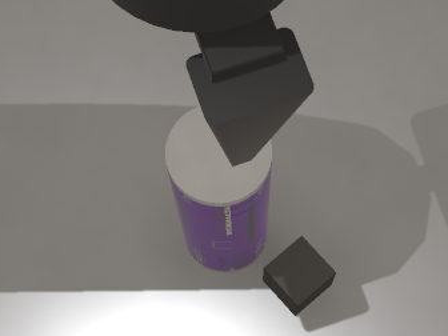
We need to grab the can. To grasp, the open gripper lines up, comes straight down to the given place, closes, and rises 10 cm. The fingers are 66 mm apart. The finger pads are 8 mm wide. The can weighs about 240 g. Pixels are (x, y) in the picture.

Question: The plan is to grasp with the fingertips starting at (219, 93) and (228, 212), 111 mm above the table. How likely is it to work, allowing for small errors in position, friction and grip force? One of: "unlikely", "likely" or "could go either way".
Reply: unlikely
